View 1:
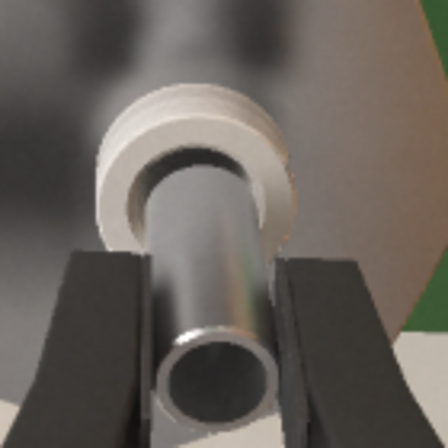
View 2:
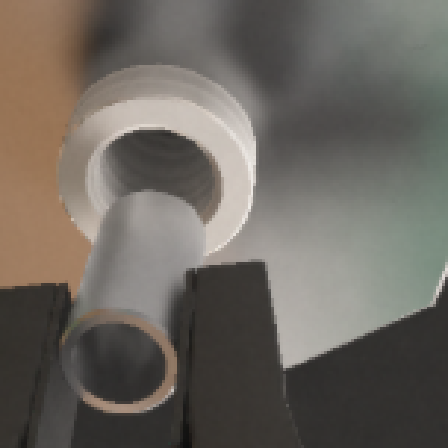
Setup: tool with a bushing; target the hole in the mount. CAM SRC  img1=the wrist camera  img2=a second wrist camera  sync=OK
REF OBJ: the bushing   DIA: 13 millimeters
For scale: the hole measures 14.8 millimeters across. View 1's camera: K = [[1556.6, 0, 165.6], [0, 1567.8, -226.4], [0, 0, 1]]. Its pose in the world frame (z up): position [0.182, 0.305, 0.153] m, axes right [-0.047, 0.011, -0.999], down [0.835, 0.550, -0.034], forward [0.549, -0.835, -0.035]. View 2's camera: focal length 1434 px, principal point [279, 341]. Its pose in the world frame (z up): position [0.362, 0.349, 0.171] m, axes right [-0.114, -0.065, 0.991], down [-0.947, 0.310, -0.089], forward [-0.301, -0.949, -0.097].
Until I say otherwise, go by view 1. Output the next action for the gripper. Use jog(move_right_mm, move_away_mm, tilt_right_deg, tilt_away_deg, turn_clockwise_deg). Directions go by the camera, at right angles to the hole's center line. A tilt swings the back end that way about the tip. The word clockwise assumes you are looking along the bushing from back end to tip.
jog(-0.5, 3.2, 0, -5, 0)
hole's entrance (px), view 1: [196, 207]
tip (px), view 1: [201, 214]
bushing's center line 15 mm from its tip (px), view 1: [209, 299]
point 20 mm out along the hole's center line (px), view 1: [204, 303]
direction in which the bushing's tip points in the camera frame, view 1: [-0.04, -0.34, 0.94]
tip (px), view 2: [153, 239]
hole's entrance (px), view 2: [154, 185]
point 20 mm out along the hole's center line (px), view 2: [137, 276]
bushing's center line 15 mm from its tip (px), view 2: [135, 302]
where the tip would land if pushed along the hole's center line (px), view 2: [158, 207]
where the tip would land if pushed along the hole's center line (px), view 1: [198, 182]
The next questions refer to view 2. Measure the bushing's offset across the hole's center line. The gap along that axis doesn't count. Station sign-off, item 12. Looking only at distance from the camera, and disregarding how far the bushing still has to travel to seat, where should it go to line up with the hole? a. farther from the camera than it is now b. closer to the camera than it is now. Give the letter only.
b
